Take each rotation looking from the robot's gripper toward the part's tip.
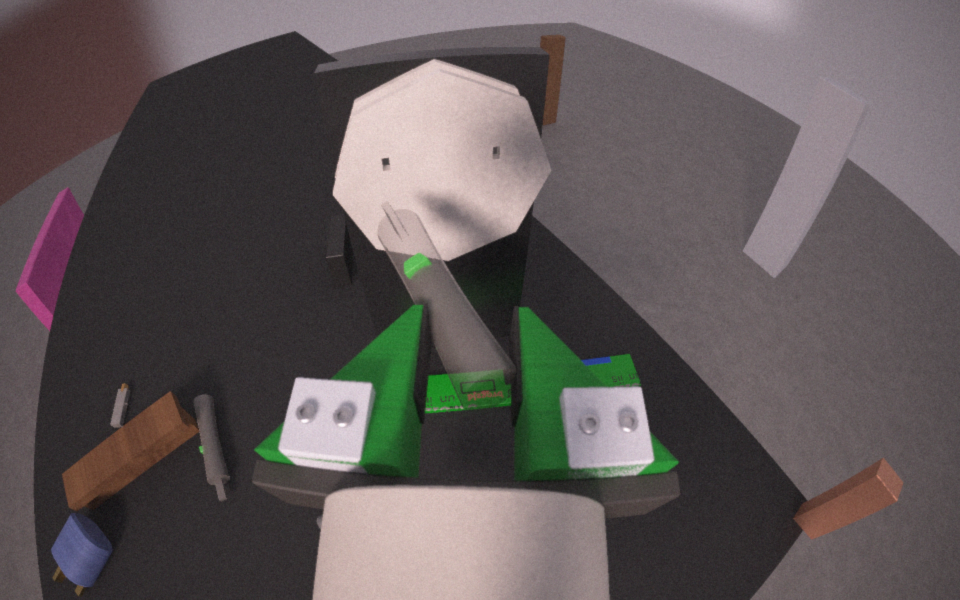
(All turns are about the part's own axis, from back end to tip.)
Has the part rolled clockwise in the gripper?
No
